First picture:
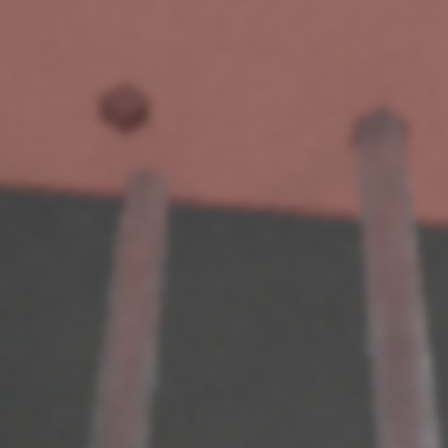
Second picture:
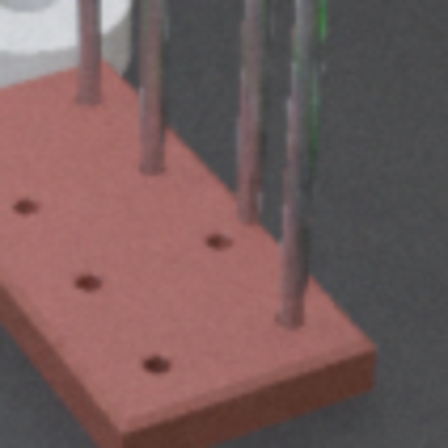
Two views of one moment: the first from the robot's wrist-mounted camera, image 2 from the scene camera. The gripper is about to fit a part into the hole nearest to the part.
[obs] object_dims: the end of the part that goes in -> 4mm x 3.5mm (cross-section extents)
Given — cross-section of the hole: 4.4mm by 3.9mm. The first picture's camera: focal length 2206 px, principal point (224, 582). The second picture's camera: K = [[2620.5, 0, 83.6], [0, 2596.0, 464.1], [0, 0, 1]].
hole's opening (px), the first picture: (124, 113)
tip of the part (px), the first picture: (147, 187)
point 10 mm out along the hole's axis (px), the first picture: (117, 164)
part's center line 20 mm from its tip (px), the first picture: (135, 300)
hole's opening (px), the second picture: (219, 240)
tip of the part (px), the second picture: (248, 219)
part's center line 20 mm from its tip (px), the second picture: (253, 111)
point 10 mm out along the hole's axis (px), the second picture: (221, 186)
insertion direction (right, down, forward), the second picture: [0.00, 0.74, 0.67]
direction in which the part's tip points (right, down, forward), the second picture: [0.00, 0.74, 0.67]
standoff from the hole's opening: 0.2 mm
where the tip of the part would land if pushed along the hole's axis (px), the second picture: (248, 219)
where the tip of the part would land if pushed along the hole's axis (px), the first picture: (147, 186)
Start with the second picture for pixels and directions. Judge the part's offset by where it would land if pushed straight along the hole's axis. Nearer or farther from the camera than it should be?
farther
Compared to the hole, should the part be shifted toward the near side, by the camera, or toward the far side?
Toward the near side, 5.4 mm.
